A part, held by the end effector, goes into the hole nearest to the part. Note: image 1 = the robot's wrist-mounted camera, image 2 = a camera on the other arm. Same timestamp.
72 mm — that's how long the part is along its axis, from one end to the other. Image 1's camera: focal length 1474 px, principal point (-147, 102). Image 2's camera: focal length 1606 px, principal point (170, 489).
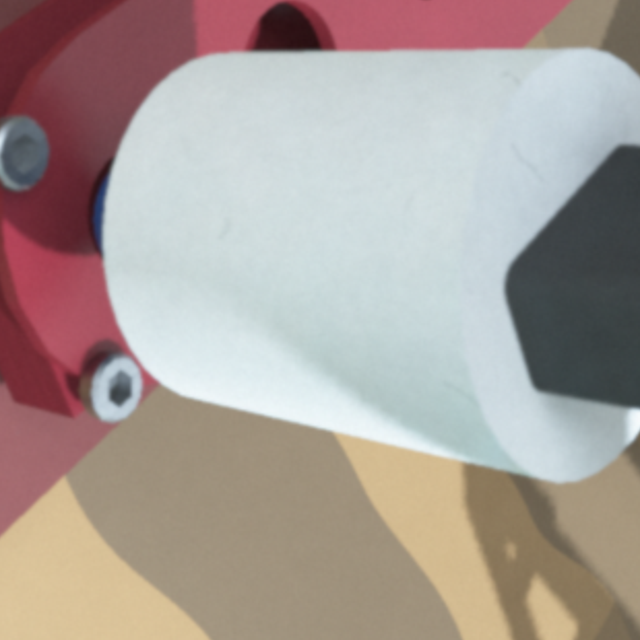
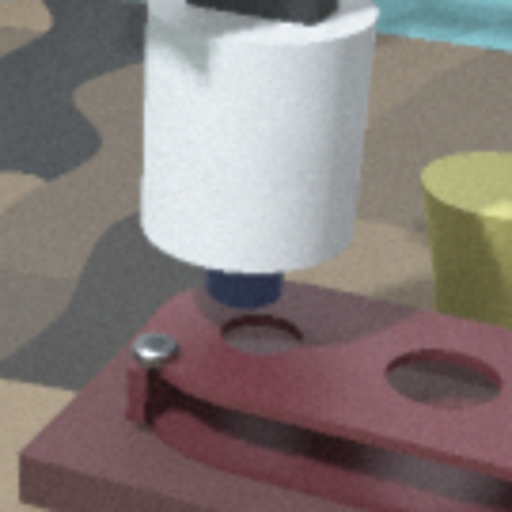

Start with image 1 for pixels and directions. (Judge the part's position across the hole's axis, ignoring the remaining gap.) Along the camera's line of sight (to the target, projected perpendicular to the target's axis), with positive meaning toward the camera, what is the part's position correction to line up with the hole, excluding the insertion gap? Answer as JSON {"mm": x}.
{"mm": -4.7}
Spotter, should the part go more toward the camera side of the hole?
No
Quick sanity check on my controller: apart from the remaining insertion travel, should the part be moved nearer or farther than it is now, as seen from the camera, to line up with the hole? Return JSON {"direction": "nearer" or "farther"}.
{"direction": "farther"}
